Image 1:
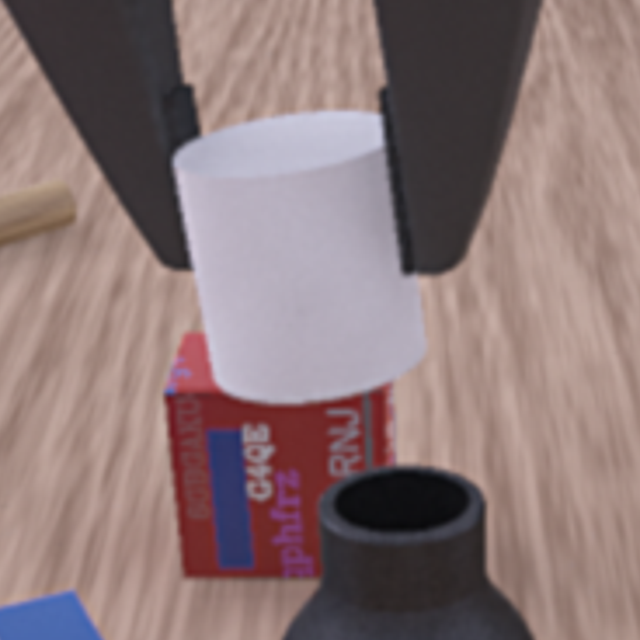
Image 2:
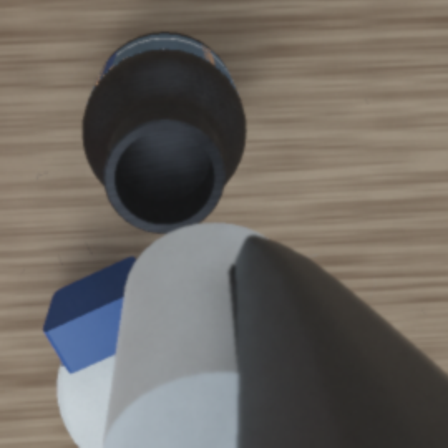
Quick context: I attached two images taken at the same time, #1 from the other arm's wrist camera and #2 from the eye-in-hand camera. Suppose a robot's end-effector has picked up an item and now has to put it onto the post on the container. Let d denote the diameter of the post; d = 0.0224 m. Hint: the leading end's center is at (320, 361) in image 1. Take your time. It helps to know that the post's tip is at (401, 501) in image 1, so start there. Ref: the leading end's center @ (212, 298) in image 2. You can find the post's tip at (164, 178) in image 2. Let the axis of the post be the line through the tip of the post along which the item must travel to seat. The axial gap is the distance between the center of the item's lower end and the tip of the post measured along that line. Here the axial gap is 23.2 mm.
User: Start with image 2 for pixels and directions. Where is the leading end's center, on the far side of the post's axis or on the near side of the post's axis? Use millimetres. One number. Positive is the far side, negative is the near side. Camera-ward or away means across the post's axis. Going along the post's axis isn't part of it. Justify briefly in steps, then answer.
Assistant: Image 2: leading end at (212, 298), post at (164, 178)
Image 1: leading end at (320, 361), post at (401, 501)
Let g be the gap along the axis, d the offset away from image 2's camera, and s the offset to the right in image 2
s ≈ 6.6 mm
In image 2 it looks 17.5 mm out along the axis: 0.4 g + 0.91 d - 0.07 s = 17.5
In image 1 it looks 17.5 mm out along the axis: 0.89 g - 0.01 d - 0.47 s = 17.5
Solving: g = 23.3 mm, d = 9.5 mm
Answer: +9.5
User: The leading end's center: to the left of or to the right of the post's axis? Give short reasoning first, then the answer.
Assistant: Leading end at (212, 298), post at (164, 178)
Gap along the axis ≈ 23.2 mm
Pushed straight on, it lands at (203, 223)
Its miss has a component of 35.7 px right
Scale that way ≈ 5.43 px/mm
Offset = 35.7 / 5.43 = 6.6 mm
Answer: right
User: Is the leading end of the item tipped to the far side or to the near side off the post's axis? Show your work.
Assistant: If it were straight, the item would be seen about 34° from end-on
It's seen about 39° from end-on
Its rear end leans 39 - 34 = 5° to the far side, so its leading end points to the near side
Answer: near side
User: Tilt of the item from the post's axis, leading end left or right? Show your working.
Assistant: Leading end at (212, 298)
20 mm back along its center line: (219, 413)
If it were straight, that would be at (225, 399)
The difference has a component of 7.4 px left
At about 8.47 px/mm, that's 7.4 / 8.47 = 0.9 mm
Its rear end leans asin(0.9 / 20) = 3° that way, so its leading end points right
Answer: right
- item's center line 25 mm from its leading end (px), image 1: (288, 160)
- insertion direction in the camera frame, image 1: [0.03, 0.85, 0.52]
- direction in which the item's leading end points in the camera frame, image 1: [0.13, 0.87, 0.48]
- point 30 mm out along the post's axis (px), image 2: (164, 269)
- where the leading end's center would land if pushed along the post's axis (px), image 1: (330, 527)
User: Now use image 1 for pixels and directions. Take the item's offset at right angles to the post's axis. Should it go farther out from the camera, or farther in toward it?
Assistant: Farther out from the camera, 6.5 mm.
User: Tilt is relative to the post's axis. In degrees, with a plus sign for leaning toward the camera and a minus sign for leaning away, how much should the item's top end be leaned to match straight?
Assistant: +3°
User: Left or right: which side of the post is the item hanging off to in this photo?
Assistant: left
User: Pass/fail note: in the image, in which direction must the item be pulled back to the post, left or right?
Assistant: Right
